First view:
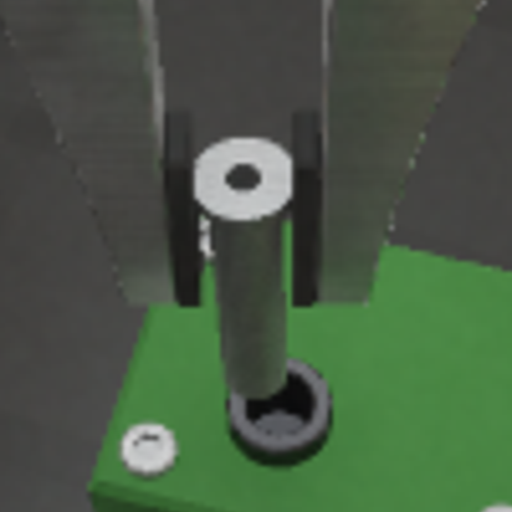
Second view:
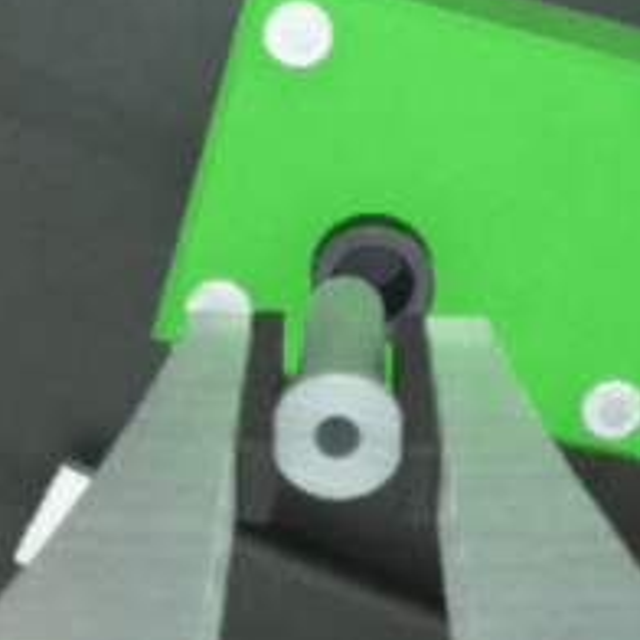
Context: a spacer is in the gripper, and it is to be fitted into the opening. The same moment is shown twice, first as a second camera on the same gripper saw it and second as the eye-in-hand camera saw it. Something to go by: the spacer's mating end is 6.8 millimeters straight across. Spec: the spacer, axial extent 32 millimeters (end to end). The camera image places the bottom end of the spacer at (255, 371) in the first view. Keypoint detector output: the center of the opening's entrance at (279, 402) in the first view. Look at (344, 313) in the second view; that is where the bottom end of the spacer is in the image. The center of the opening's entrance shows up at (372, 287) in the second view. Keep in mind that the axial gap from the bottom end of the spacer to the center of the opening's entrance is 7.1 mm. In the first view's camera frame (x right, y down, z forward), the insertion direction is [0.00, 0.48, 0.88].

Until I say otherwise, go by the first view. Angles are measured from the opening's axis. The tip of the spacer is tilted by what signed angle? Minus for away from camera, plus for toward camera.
+5°
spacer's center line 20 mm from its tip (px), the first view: (248, 258)
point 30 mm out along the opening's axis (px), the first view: (280, 260)
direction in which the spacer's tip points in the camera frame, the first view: [0.02, 0.56, 0.83]
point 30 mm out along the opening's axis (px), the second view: (379, 424)
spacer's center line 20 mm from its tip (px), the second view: (340, 383)
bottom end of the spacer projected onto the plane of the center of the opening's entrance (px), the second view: (344, 285)
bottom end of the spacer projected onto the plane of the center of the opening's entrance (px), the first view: (255, 401)
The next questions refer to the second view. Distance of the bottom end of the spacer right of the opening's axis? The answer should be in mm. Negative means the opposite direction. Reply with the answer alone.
-3
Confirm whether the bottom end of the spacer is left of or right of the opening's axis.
left
